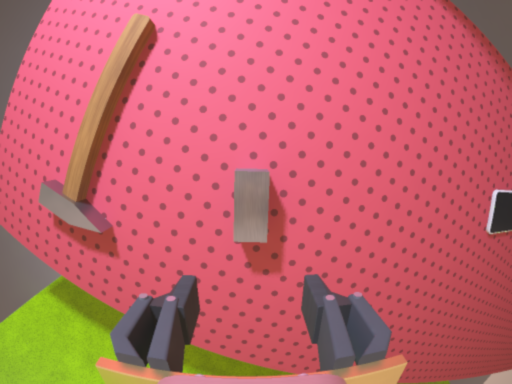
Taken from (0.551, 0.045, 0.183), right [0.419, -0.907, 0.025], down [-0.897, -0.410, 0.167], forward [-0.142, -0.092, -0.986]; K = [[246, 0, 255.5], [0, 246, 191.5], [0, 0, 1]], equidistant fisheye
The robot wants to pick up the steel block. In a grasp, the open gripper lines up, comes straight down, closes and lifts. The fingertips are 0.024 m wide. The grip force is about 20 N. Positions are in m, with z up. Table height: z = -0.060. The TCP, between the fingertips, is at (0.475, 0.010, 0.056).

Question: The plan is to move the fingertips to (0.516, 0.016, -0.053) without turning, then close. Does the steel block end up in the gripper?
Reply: Yes

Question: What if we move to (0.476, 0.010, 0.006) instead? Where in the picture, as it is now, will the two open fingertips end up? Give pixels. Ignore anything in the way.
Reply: (210, 258) and (290, 257)

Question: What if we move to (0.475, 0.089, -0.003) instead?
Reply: (128, 215) and (199, 216)

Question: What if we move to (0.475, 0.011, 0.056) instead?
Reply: (196, 292) and (300, 292)

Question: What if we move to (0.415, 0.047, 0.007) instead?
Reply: (149, 295) and (218, 300)
